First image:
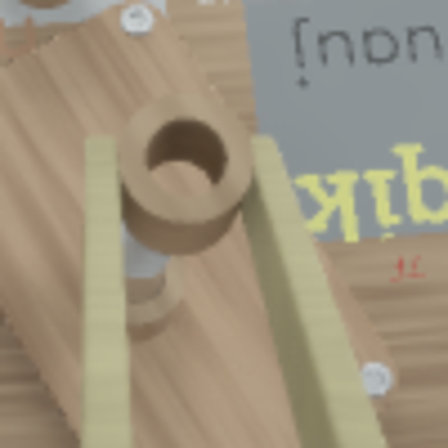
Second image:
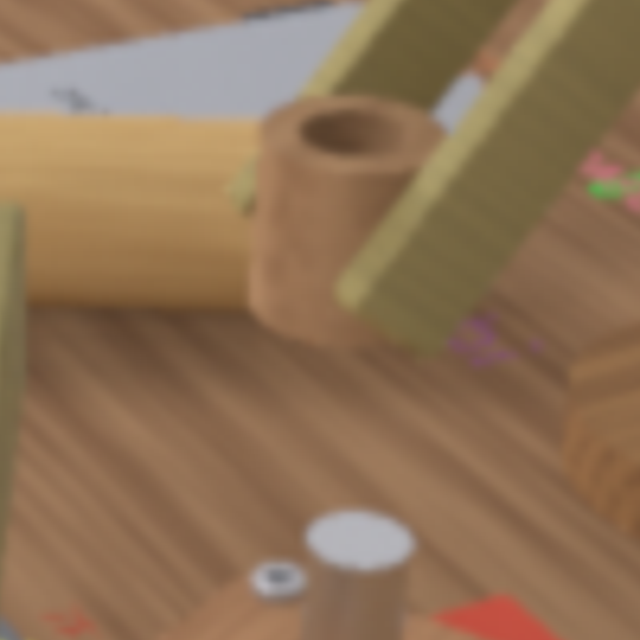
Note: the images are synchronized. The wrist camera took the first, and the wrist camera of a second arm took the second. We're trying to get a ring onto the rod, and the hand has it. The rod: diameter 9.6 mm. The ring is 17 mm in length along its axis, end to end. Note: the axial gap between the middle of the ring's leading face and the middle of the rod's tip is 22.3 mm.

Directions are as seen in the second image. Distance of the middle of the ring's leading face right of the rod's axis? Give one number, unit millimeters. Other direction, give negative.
-3.3

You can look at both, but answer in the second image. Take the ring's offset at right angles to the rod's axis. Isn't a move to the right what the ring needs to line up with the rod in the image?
Yes

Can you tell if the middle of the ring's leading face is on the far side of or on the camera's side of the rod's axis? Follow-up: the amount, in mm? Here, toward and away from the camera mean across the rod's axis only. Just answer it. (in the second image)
far side, 2.9 mm

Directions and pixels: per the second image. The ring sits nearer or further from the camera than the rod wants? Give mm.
Further, 2.9 mm.
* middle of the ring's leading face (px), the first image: (177, 196)
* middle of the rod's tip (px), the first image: (139, 247)
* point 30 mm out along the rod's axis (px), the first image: (149, 189)
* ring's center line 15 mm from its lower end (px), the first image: (185, 162)
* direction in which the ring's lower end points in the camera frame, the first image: [-0.01, 0.34, 0.94]
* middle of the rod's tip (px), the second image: (359, 539)
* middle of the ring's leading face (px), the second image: (341, 306)
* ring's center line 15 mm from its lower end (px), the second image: (353, 154)
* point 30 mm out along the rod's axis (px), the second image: (383, 246)
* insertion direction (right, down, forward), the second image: [-0.05, 0.91, 0.42]
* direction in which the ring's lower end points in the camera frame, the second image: [-0.05, 0.91, 0.42]
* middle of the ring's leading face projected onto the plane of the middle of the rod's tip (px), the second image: (325, 520)
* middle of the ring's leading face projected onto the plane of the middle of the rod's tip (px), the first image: (167, 238)

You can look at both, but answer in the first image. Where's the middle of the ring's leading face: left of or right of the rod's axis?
right

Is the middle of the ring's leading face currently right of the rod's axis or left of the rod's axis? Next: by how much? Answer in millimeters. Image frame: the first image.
right, 4.2 mm
